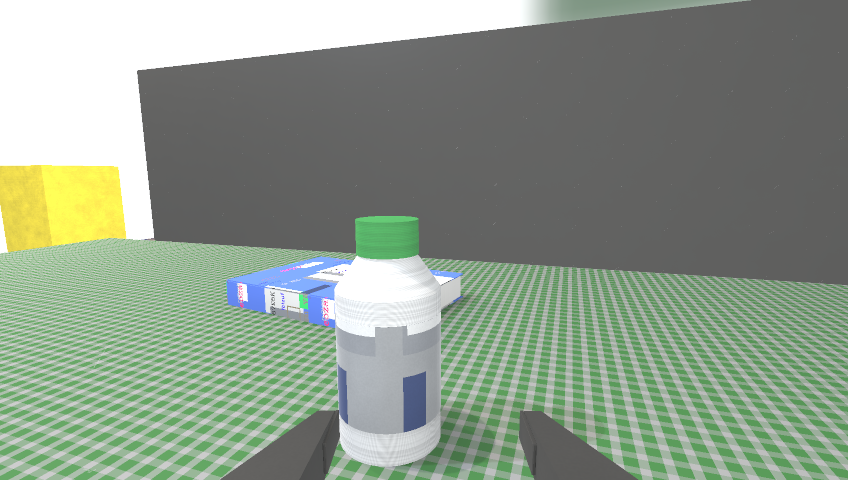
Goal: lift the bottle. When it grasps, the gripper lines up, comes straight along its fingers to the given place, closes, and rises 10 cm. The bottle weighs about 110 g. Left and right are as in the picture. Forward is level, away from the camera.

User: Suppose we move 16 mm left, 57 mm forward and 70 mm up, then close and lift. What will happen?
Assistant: The fingers miss it, and close on air.

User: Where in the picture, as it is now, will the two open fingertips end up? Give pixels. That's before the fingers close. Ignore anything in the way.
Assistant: (321, 197) and (456, 196)
